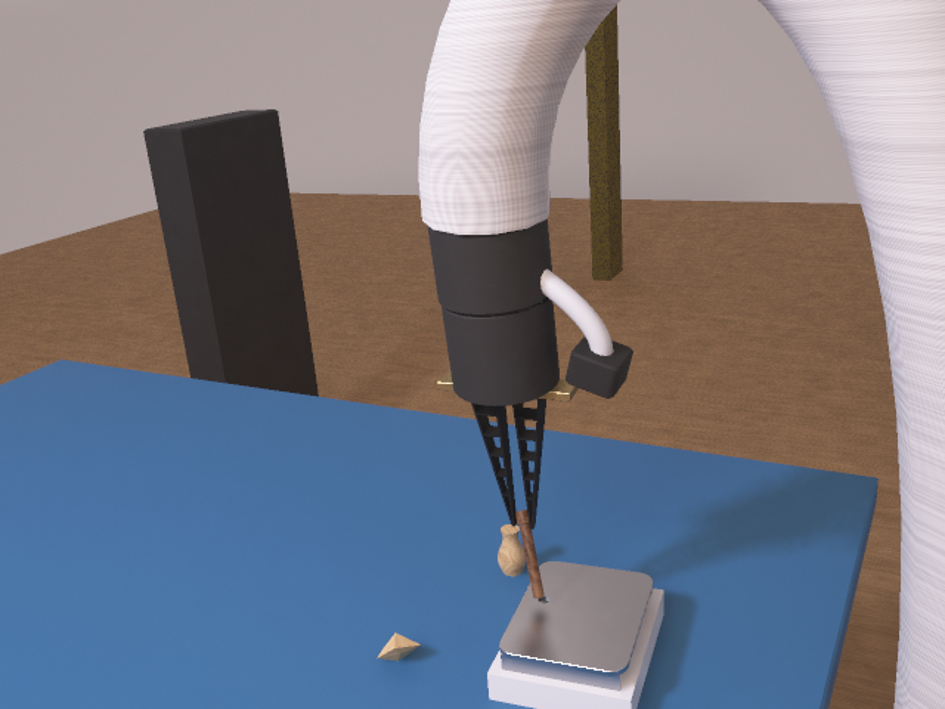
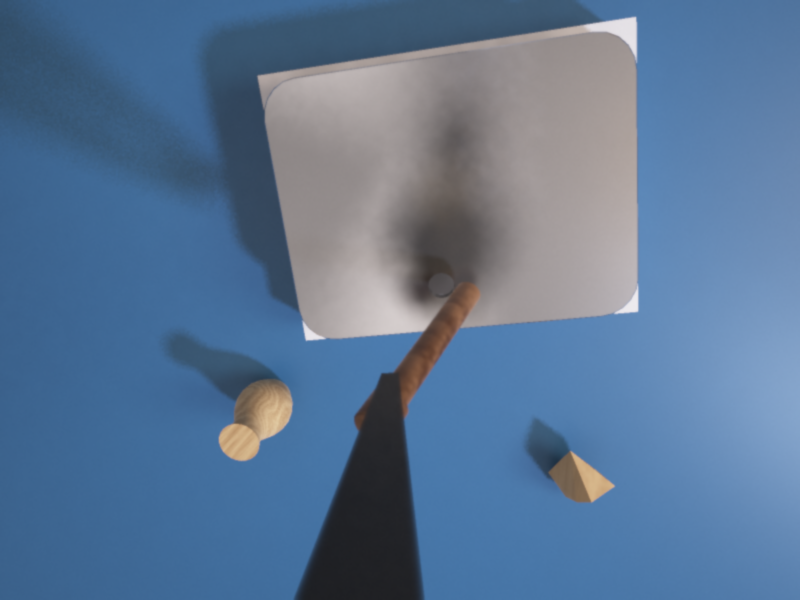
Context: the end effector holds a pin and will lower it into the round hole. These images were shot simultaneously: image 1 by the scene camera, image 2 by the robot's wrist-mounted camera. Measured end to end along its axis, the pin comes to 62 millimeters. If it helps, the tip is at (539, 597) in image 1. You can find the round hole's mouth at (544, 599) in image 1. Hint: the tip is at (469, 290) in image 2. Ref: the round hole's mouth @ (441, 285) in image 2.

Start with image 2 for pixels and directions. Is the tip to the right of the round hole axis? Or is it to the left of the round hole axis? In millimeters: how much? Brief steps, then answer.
Tip at (469, 290), round hole at (441, 285)
Gap along the axis ≈ 7.7 mm
Pushed straight in, it lands at (469, 284)
Its miss has a component of 27.6 px to the right
Scale that way ≈ 3.0 px/mm
Offset = 27.6 / 3.0 = 9.2 mm
Answer: Right, 9.2 mm

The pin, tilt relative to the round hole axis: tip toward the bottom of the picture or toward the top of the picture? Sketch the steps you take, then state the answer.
Tip at (469, 290)
30 mm back along its center line: (428, 348)
If it were straight, that would be at (472, 320)
The difference has a component of 34.9 px toward the bottom of the picture
At about 3.44 px/mm, that's 34.9 / 3.44 = 10.1 mm
Its tail end leans asin(10.1 / 30) = 20° that way, so its tip points toward the top of the picture
Answer: Up

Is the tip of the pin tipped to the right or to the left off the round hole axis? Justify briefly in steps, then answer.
Tip at (469, 290)
30 mm back along its center line: (428, 348)
If it were straight, that would be at (472, 320)
The difference has a component of 43.0 px to the left
At about 3.66 px/mm, that's 43.0 / 3.66 = 11.7 mm
Its tail end leans asin(11.7 / 30) = 23° that way, so its tip points to the right
Answer: Right
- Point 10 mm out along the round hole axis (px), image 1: (543, 587)
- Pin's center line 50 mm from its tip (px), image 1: (525, 526)
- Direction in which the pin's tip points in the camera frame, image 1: [0.18, 0.97, -0.18]
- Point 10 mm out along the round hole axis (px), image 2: (440, 293)
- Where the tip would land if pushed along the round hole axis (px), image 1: (539, 607)

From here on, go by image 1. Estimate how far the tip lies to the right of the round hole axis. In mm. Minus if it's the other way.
-3.5

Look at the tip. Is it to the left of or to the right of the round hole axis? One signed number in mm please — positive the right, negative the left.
-3.5
